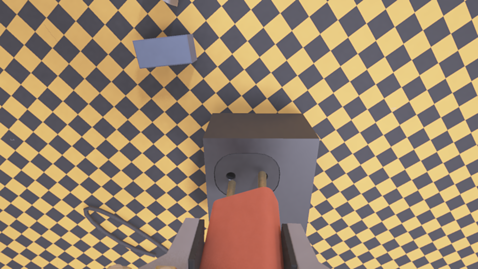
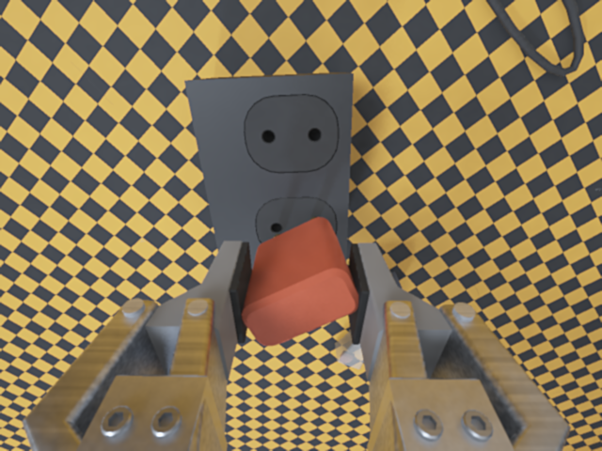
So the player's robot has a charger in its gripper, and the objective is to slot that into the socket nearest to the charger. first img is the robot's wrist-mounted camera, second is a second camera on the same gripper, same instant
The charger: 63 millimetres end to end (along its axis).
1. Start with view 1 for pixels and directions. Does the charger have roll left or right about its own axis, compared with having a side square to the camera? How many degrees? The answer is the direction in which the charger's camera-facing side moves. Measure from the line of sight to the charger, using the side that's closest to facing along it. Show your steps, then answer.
Across its tip, its midline runs from [229, 183] to [265, 172]
Square to the camera, that would run from [227, 176] to [266, 179]
So it's rolled about 26° left
Answer: Left, 26°

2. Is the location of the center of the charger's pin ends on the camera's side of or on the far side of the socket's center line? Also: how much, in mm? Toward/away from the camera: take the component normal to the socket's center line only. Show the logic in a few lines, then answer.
View 1: tip at [246, 178], socket at [246, 176]
View 2: tip at [296, 229], socket at [296, 227]
Let g be the gap along the axis, d the offset away from view 1's camera, and s the offset to the right in view 1
s ≈ 0.0 mm
In view 1 it looks 0.9 mm out along the axis: 0.56 g + 0.83 d = 0.9
In view 2 it looks 0.7 mm out along the axis: 0.47 g - 0.88 d + 0.1 s = 0.7
Solving: g = 1.6 mm, d = 0.0 mm
Answer: 0.0 mm

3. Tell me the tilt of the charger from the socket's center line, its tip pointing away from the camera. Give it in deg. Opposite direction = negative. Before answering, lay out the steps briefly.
If it were straight, the charger would be seen about 34° from end-on
It's seen about 41° from end-on
Its back end leans 41 - 34 = 7° away from the camera, so its tip points towards the camera
Answer: -7

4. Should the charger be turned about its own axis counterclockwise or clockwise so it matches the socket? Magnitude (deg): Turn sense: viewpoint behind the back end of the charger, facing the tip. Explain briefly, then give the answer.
Across its tip, its midline runs from [229, 183] to [265, 172]
Matched to the socket, that would run from [227, 177] to [266, 178]
So it's rolled about 24° counterclockwise
Answer: Clockwise, 24°

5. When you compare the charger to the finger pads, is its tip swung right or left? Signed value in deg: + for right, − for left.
2

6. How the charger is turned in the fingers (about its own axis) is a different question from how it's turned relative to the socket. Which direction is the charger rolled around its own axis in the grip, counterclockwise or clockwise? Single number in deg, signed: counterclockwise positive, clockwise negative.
27

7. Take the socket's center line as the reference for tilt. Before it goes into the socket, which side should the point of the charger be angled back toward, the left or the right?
It should be angled back toward the left.

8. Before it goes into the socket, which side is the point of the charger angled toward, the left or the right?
It's angled toward the right.
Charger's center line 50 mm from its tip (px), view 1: [241, 260]
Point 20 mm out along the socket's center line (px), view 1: [247, 198]
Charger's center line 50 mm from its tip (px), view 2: [299, 286]
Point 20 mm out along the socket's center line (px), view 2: [295, 250]
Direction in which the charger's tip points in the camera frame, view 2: [-0.04, -0.36, 0.93]
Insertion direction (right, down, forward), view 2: [0.01, -0.47, 0.88]
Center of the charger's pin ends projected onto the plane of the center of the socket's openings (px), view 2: [296, 227]
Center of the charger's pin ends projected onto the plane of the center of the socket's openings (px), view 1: [246, 176]
